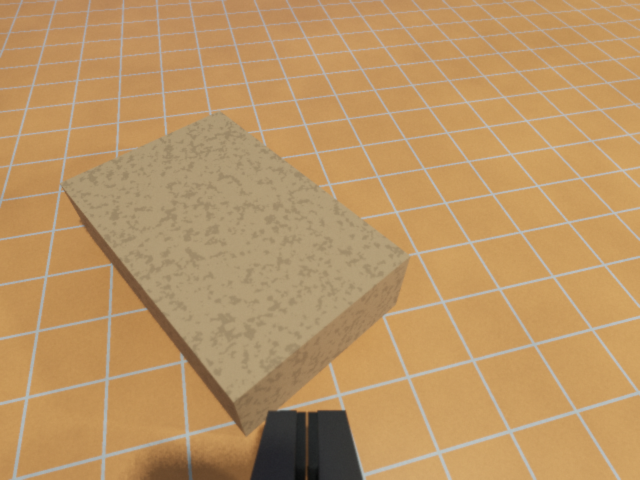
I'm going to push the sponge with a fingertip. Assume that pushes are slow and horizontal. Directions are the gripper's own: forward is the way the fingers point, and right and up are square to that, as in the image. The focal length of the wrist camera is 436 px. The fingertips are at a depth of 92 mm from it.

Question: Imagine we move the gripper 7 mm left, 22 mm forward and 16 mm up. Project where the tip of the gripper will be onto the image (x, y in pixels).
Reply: [277, 328]

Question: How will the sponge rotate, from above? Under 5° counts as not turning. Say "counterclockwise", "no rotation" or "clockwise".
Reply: no rotation
